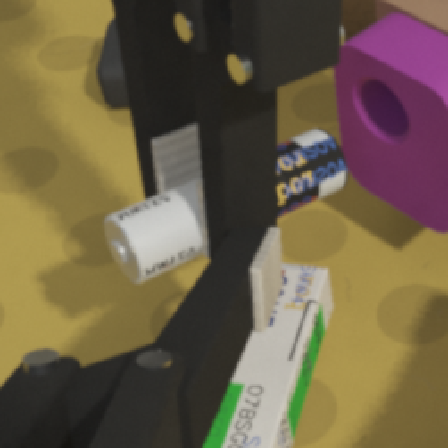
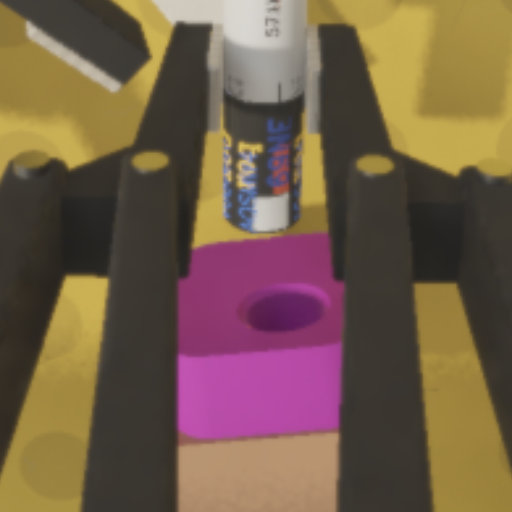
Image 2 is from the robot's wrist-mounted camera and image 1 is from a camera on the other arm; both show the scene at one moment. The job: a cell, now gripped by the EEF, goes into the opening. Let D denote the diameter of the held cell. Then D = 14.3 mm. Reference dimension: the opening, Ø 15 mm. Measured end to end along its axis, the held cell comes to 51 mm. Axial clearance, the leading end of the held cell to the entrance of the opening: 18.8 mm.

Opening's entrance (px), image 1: (380, 110)
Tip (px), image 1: (329, 158)
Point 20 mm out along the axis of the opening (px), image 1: (318, 155)
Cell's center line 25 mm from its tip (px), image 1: (232, 201)
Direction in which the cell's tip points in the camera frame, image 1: [0.73, -0.38, 0.56]
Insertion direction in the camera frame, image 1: [0.64, -0.54, 0.54]
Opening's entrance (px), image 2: (283, 306)
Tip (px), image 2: (262, 214)
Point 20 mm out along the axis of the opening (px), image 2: (271, 208)
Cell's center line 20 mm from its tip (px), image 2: (263, 117)
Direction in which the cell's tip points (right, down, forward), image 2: [-0.01, 0.93, 0.36]
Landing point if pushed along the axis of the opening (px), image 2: (273, 305)
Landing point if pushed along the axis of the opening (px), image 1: (387, 116)
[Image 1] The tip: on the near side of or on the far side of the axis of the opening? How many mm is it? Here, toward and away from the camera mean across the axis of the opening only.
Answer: 1 mm to the near side
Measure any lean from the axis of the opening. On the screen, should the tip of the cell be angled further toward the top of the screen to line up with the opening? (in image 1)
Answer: Yes
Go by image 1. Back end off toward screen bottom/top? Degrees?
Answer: Toward screen top, 10.3°
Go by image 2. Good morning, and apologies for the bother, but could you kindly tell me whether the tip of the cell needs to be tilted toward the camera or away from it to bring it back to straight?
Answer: Toward
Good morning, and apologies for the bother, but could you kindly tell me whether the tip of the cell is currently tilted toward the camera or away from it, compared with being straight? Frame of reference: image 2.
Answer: Away
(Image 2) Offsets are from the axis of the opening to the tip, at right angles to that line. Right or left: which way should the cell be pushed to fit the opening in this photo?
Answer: It should be pushed to the right.
